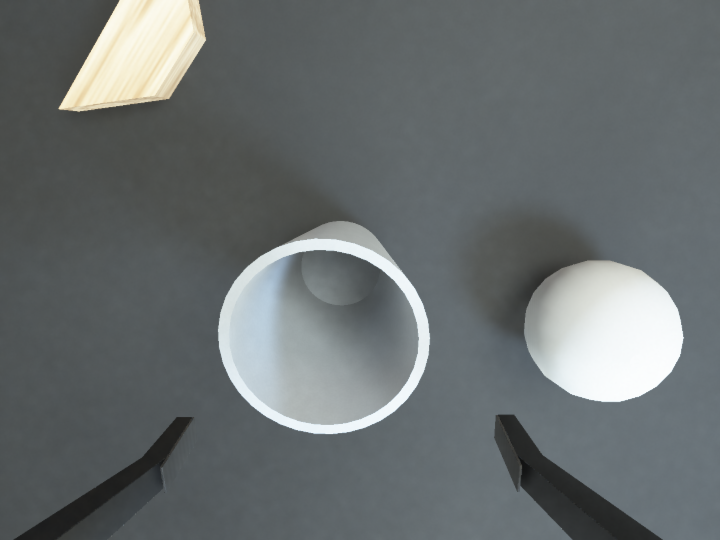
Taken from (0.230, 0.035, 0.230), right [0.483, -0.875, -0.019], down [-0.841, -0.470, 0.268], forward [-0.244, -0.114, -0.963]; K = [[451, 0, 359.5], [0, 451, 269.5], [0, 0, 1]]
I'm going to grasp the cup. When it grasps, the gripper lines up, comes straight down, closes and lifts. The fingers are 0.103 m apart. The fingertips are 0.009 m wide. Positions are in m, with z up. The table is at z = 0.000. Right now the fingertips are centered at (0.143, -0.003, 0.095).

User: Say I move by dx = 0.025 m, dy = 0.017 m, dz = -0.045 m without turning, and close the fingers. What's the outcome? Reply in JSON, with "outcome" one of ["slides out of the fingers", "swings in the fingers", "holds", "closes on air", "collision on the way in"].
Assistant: {"outcome": "holds"}
